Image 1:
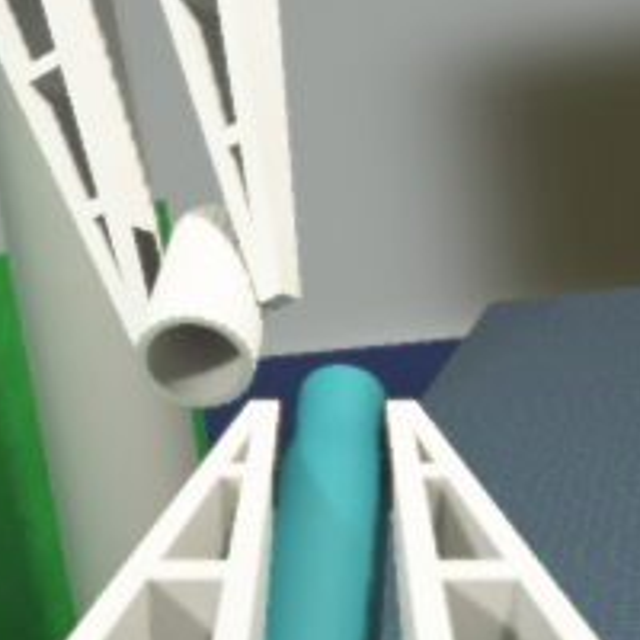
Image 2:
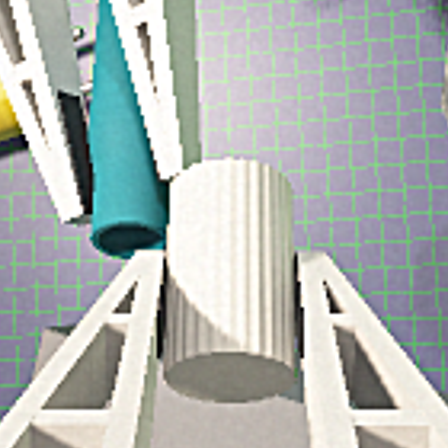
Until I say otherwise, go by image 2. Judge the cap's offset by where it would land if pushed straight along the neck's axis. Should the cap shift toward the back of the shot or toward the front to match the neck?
Toward the back
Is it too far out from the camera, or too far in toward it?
Too far in toward the camera, 17.9 mm.
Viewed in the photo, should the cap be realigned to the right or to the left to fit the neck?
Left
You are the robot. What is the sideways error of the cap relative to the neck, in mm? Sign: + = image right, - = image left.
+16.0 mm
